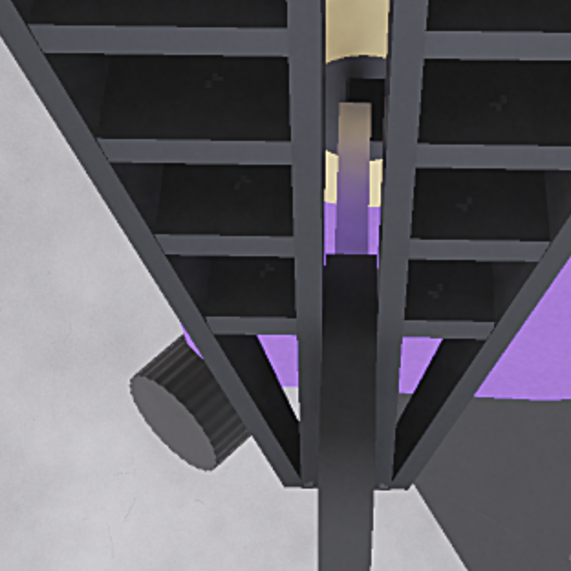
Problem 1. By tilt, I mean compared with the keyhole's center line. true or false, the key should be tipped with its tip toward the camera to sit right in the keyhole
true
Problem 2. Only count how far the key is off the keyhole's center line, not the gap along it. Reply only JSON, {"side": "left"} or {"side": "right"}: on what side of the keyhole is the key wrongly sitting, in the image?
{"side": "left"}
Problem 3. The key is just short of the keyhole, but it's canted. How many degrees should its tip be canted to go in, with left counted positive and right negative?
-2°
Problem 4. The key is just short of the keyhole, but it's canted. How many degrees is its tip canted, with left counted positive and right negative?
+2°
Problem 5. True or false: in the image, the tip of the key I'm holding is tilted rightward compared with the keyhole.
False
